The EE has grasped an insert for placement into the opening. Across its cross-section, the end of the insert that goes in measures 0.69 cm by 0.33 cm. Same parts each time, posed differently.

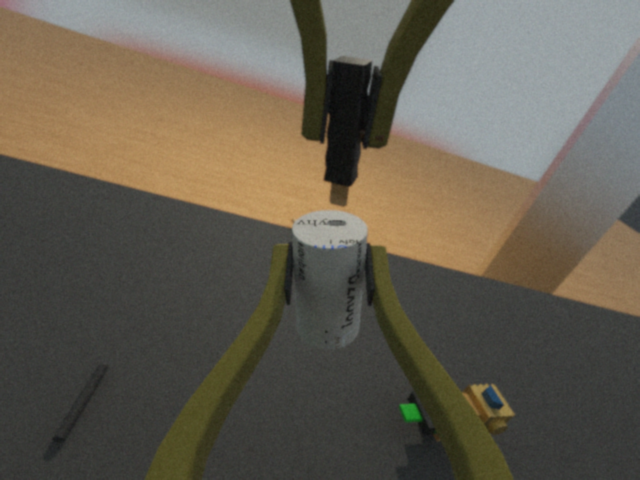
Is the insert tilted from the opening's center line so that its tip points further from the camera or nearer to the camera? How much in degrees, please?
further, 5°

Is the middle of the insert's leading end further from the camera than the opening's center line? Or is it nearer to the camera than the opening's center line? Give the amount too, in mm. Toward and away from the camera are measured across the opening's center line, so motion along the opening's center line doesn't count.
nearer, 3.6 mm

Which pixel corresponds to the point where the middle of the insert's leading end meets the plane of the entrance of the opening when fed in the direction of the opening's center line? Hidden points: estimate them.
(337, 227)

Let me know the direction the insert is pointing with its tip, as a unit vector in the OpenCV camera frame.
[-0.06, 0.79, 0.61]

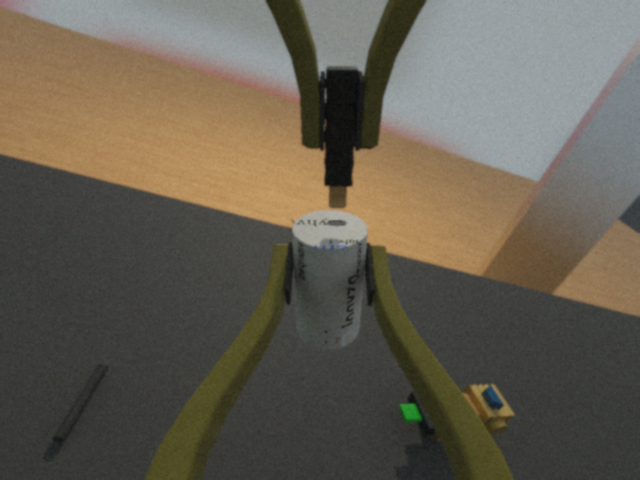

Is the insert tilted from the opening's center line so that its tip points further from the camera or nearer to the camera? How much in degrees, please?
0°

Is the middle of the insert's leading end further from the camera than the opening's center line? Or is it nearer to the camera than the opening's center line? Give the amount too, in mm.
0.0 mm

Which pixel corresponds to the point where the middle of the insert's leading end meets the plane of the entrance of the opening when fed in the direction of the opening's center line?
(336, 223)

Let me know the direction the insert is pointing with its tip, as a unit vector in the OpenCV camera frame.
[0.00, 0.84, 0.54]

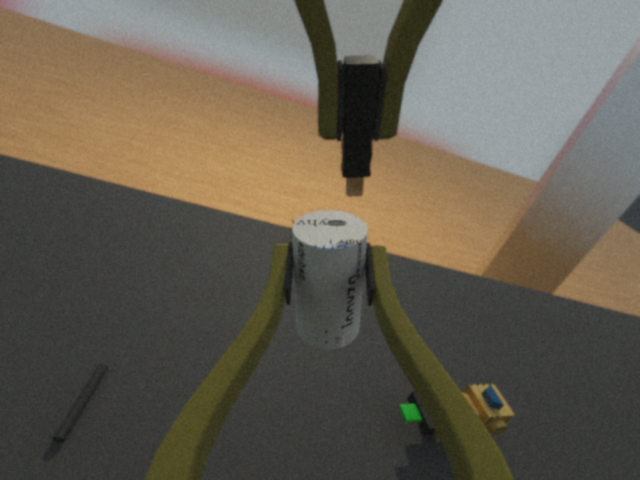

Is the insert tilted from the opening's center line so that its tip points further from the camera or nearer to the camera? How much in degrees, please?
further, 9°

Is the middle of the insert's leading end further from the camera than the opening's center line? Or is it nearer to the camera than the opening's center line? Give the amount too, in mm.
further, 4.5 mm

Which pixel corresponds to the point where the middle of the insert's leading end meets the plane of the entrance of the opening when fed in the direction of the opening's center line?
(352, 218)

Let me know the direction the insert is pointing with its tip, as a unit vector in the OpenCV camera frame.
[0.02, 0.75, 0.66]

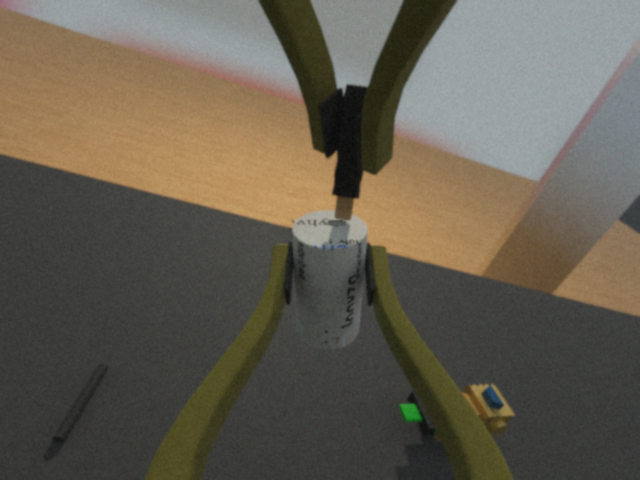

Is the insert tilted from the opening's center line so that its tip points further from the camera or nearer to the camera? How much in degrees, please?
nearer, 7°

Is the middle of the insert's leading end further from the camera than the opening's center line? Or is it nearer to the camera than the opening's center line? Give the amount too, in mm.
further, 1.1 mm

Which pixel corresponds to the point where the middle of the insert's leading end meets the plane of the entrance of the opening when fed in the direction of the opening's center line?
(342, 221)

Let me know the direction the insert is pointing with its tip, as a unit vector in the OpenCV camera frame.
[-0.10, 0.89, 0.44]

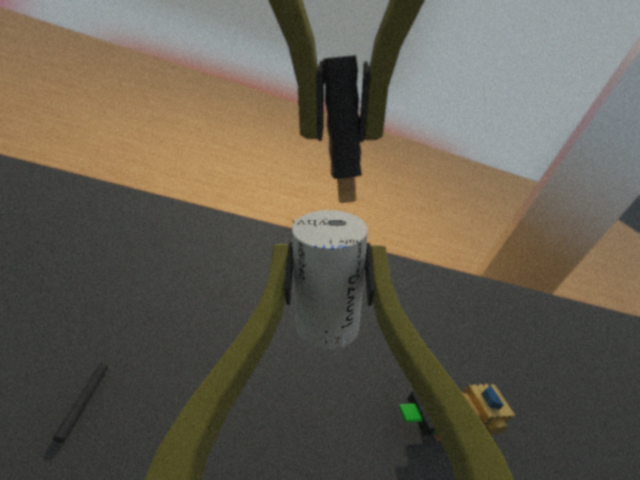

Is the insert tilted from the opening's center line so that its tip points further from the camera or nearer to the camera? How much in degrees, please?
nearer, 6°

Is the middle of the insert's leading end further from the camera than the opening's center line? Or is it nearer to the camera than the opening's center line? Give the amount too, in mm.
nearer, 1.7 mm

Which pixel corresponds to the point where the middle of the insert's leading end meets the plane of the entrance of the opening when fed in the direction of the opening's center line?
(346, 225)

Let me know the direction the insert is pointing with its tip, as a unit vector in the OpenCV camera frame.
[0.09, 0.89, 0.44]

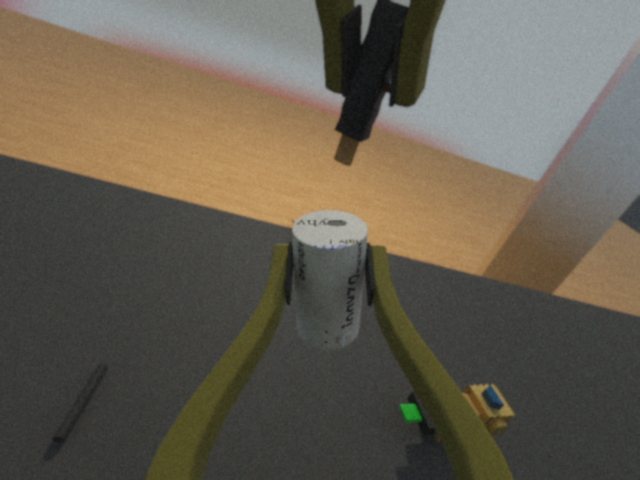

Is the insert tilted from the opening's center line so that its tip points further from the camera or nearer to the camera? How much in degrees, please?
further, 1°

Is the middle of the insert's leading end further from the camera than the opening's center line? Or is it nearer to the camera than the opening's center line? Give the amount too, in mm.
nearer, 1.7 mm

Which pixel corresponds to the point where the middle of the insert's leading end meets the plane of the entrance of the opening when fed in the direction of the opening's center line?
(339, 225)

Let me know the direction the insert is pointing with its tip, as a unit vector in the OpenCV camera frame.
[-0.29, 0.79, 0.54]

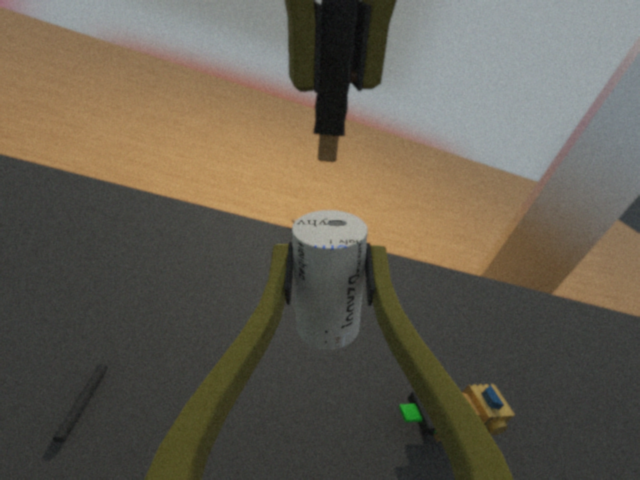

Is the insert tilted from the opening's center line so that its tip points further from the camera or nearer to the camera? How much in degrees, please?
further, 2°

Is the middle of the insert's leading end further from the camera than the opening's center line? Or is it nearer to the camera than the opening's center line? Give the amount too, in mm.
nearer, 1.7 mm

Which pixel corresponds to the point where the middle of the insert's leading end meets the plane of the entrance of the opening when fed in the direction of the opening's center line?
(326, 224)

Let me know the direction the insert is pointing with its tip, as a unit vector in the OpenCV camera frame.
[-0.07, 0.82, 0.57]

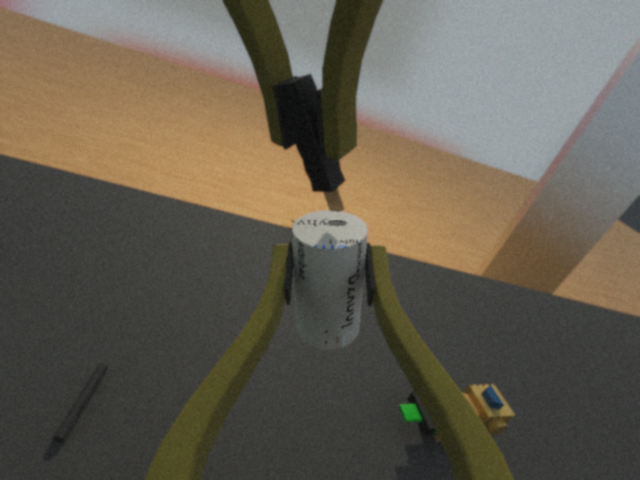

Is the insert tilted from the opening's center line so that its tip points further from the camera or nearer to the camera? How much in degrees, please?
0°

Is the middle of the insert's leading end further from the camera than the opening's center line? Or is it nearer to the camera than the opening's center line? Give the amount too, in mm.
0.0 mm

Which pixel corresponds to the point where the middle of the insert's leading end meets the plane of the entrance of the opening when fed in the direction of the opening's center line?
(336, 223)

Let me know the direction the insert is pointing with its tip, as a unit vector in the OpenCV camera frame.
[0.31, 0.81, 0.50]
